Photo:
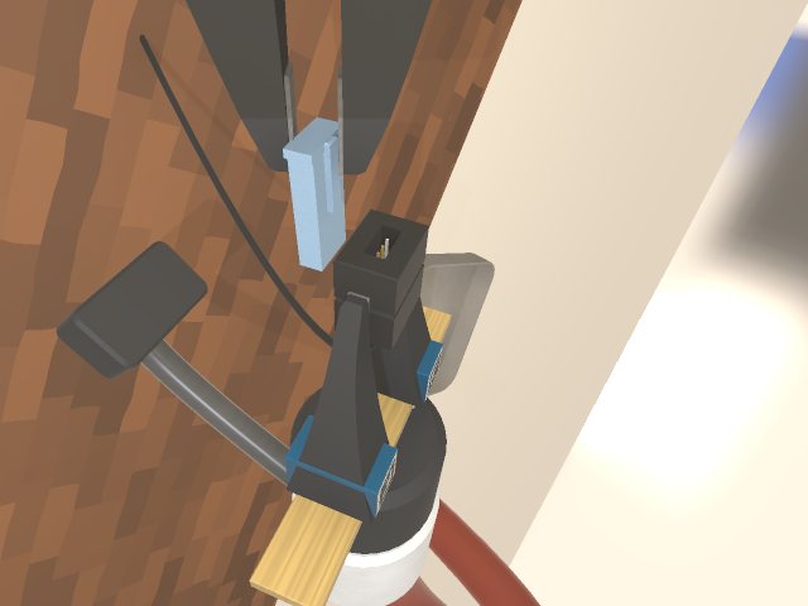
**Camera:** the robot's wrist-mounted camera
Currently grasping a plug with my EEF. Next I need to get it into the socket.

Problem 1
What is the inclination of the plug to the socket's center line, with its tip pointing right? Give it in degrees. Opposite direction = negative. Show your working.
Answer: Tip at (323, 253)
20 mm back along its center line: (317, 177)
If it were straight, that would be at (320, 178)
The difference has a component of 3.0 px left
At about 4.95 px/mm, that's 3.0 / 4.95 = 0.6 mm
Its rear end leans asin(0.6 / 20) = 2° that way, so its tip points right
Final answer: 2

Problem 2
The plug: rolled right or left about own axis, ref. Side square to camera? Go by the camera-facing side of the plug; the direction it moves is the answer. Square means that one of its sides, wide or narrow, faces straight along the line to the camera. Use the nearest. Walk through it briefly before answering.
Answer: Across its tip, its midline runs from (312, 250) to (334, 256)
Square to the camera, that would run from (311, 254) to (335, 252)
So it's rolled about 30° left
Final answer: left

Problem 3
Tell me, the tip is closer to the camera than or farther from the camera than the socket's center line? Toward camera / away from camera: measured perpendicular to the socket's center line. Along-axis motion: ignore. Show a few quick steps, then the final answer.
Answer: Tip at (323, 253), socket at (383, 241)
Gap along the axis ≈ 8.2 mm
Pushed straight in, it lands at (324, 279)
Its miss has a component of 38.2 px closer to the camera
Scale that way ≈ 2.69 px/mm
Offset = 38.2 / 2.69 = 14.2 mm
Final answer: closer

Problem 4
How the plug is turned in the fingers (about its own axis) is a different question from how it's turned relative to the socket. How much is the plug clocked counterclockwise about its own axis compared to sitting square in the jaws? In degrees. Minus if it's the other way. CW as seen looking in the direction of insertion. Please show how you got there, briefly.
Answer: Across its tip, its midline runs from (312, 250) to (334, 256)
Square in the fingers, that would run from (311, 253) to (335, 253)
So it's rolled about 23° clockwise
Final answer: -23

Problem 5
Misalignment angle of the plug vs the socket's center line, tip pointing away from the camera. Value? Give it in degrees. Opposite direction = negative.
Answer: -1

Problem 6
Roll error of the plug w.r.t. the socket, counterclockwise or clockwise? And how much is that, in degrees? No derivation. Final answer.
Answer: 1° clockwise

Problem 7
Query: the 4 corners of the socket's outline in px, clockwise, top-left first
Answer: (381, 225), (402, 231), (384, 259), (363, 252)

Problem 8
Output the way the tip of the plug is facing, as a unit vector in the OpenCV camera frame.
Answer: [-0.03, 0.71, 0.70]

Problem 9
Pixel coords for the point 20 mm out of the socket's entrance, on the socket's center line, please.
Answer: (386, 175)

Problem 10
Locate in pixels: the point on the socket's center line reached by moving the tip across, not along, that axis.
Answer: (384, 216)

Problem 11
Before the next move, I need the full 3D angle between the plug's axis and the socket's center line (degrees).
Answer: 2
